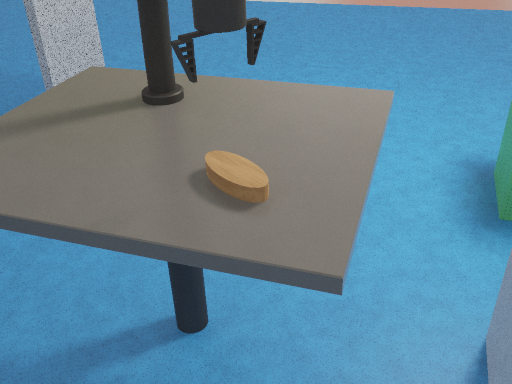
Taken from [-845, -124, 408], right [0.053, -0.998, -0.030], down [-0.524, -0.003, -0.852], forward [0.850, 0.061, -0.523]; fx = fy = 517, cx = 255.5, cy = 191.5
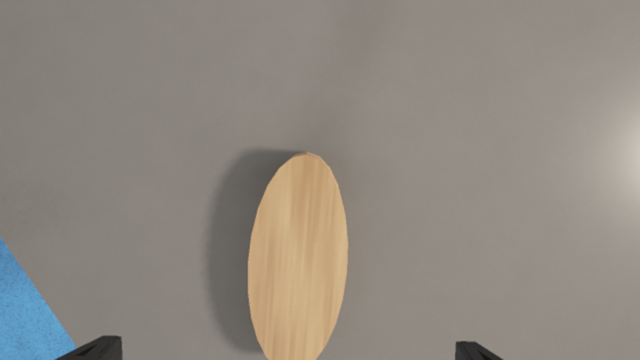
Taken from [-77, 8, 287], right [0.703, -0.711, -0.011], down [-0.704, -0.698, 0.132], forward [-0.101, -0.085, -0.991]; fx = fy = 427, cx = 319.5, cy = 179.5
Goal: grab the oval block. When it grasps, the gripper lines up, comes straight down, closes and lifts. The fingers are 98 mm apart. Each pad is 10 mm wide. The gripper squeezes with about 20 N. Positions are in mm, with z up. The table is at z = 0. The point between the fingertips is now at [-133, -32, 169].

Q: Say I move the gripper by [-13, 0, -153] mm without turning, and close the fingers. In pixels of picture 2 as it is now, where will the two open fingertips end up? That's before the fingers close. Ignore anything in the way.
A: [219, 241] and [370, 243]

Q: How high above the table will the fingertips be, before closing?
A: 16 mm

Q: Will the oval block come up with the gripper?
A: Yes.

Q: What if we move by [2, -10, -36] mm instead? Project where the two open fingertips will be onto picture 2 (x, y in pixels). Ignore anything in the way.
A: [190, 316] and [448, 320]

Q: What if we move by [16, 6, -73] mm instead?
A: [210, 235] and [423, 238]

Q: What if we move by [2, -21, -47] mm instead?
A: [218, 322] and [458, 326]

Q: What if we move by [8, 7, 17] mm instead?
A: [91, 347] and [479, 354]

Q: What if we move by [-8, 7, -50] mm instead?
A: [154, 289] and [391, 292]
